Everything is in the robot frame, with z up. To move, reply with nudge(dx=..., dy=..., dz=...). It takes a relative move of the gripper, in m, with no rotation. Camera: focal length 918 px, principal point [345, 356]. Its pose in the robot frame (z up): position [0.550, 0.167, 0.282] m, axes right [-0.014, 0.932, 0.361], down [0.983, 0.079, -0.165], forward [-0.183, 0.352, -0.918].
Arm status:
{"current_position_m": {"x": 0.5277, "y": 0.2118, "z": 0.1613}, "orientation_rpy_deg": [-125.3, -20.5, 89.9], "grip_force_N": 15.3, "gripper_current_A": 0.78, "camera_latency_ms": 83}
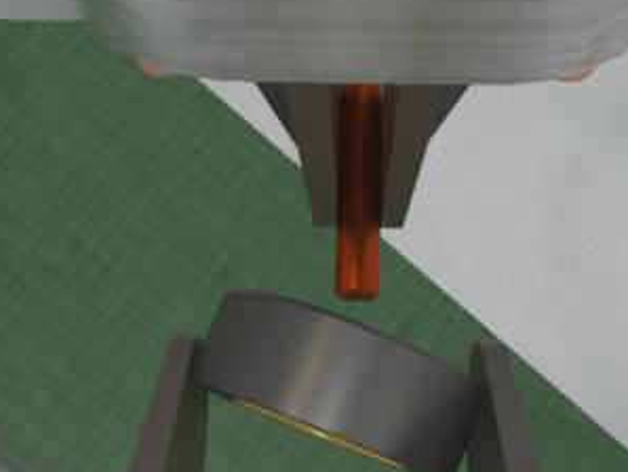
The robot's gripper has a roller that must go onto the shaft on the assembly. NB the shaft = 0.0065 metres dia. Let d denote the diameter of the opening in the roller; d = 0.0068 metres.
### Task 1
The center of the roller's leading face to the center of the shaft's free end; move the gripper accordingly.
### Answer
nudge(dx=-0.0075, dy=0.0016, dz=-0.0035)
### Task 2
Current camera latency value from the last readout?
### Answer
83 ms
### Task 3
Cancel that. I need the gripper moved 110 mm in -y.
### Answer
nudge(dx=0.0000, dy=-0.1100, dz=0.0000)
